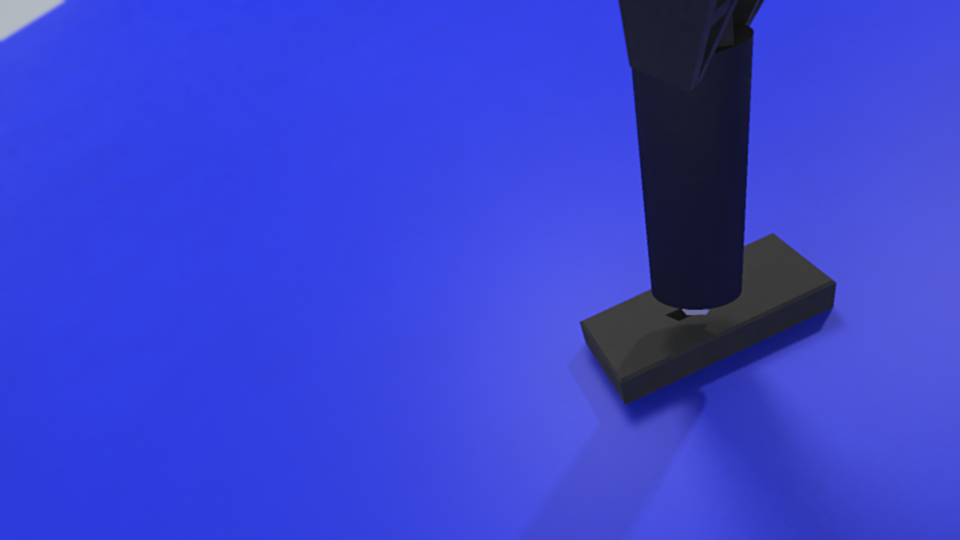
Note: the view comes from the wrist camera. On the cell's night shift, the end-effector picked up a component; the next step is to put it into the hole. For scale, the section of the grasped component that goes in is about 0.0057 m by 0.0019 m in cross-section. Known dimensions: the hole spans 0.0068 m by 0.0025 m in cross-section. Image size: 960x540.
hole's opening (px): [685, 311]
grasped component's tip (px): [696, 311]
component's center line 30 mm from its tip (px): [692, 165]
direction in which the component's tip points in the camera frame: [0.25, 0.73, 0.64]
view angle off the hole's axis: 42°
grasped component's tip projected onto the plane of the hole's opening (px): [696, 319]
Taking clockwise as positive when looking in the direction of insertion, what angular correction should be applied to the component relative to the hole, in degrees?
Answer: -30°
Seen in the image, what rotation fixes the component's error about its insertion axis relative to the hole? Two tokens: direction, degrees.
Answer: anticlockwise 30
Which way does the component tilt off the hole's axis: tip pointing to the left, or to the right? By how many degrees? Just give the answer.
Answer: left, 3°
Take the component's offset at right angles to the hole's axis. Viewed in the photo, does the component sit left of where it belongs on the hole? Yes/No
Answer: No
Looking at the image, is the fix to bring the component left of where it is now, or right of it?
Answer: The fix is to bring it left.
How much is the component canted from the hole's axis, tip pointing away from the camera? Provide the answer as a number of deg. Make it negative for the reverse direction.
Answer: -1
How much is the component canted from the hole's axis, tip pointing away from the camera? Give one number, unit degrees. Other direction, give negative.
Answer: -1
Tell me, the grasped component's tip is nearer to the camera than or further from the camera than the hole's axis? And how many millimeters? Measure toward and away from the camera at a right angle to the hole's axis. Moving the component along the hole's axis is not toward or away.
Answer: nearer, 2.0 mm
